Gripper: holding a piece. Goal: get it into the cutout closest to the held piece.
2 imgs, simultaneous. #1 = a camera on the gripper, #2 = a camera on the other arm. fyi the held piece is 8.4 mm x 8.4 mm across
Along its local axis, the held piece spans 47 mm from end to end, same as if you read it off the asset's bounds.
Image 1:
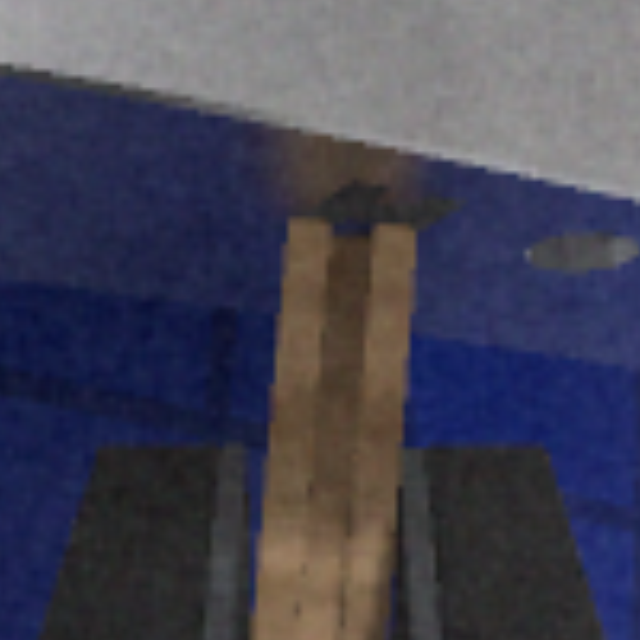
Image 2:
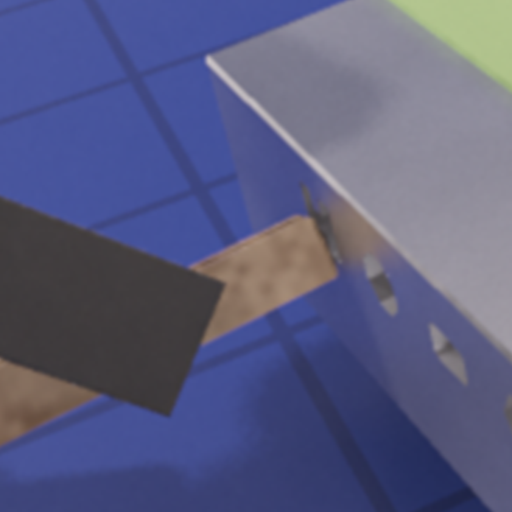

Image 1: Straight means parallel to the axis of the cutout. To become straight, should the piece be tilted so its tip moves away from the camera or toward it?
It should be tilted so its tip moves away from the camera.

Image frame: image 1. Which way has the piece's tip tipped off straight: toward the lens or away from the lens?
Toward the lens, by 2°.

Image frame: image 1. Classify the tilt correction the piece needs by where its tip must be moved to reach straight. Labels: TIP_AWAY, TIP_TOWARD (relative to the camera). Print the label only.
TIP_AWAY

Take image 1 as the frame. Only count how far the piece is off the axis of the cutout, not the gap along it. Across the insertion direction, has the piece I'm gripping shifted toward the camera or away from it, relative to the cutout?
It has shifted away from the camera.

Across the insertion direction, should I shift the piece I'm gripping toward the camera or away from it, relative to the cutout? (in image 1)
I should shift it toward the camera.

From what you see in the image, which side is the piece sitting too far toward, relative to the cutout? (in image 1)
The left

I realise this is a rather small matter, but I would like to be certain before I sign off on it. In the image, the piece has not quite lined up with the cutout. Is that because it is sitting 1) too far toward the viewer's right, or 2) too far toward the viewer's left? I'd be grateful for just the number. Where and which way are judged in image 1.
2

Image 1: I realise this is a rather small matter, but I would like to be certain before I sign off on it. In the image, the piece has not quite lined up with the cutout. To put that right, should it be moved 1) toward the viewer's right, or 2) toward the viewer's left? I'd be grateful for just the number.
1

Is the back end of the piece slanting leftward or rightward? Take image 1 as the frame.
It slants leftward.

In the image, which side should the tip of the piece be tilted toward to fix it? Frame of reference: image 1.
Left

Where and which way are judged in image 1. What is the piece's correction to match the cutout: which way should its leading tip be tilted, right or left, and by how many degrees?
Left, 6 degrees

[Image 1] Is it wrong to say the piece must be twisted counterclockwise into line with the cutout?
Yes
